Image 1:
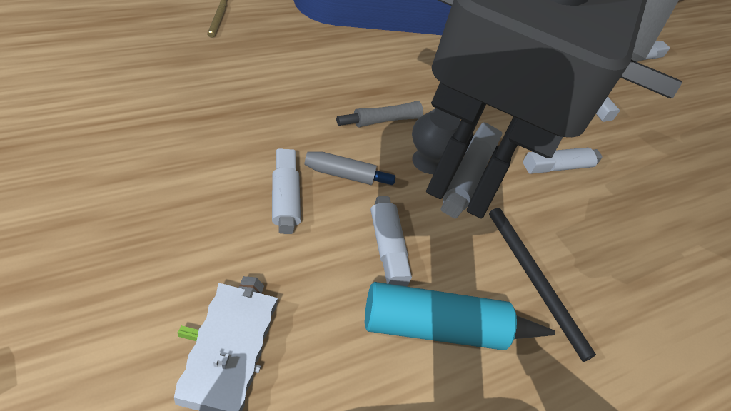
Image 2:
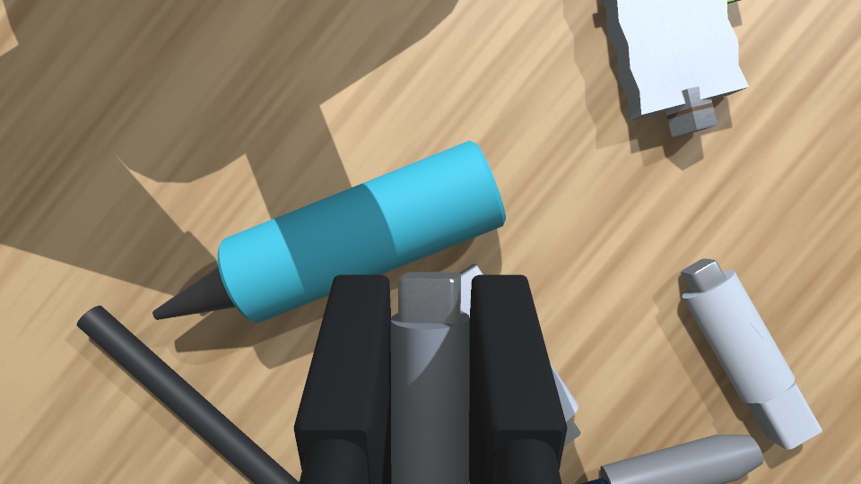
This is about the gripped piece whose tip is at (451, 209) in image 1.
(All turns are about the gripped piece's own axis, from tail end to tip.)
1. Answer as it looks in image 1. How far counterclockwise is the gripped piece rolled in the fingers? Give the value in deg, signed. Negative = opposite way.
-7
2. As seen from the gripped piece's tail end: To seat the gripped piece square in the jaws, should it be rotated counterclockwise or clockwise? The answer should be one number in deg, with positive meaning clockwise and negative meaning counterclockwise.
7
